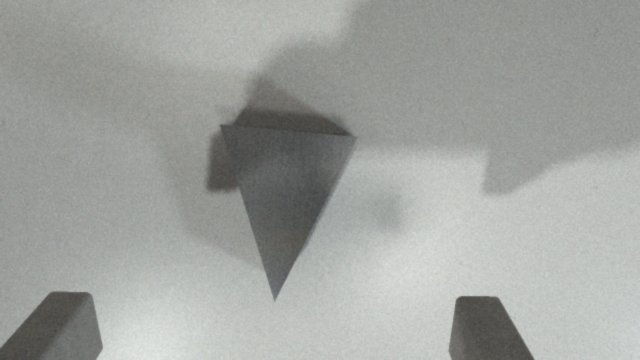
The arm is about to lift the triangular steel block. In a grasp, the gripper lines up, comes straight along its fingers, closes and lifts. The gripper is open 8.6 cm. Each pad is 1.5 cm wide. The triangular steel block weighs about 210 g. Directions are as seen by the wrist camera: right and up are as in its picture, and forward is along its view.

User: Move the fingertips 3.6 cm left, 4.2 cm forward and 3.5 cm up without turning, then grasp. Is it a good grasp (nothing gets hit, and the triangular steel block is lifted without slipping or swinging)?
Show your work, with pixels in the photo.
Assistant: Open fingertips: [49, 179] and [307, 182]
Their height above the table: 1.3 cm
Way in: a finger hits the triangular steel block at [315, 221].
Answer: No
